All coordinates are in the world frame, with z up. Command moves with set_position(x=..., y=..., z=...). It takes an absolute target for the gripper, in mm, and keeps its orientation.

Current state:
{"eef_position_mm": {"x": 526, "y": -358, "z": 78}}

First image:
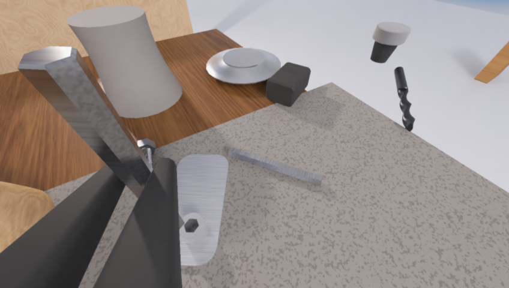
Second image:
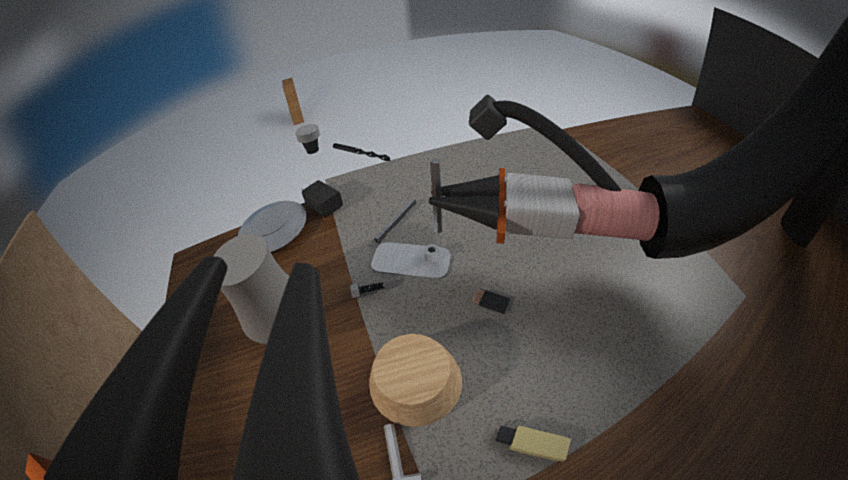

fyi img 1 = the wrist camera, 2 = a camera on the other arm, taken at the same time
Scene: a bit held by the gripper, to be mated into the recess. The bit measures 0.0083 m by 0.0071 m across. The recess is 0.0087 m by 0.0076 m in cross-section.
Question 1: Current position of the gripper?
{"x": 526, "y": -358, "z": 78}
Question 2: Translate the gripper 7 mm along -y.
set_position(x=526, y=-365, z=78)
